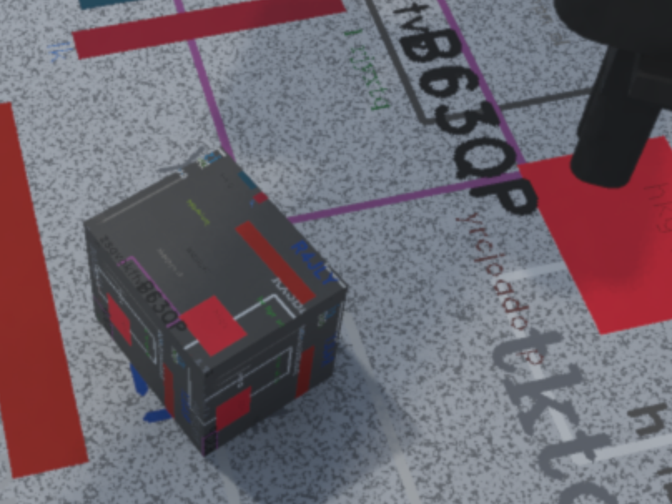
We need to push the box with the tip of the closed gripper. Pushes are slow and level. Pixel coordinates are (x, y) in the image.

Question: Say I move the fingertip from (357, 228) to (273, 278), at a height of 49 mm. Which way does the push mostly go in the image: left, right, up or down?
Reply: left

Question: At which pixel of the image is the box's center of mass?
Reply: (212, 301)

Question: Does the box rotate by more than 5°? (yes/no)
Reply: yes
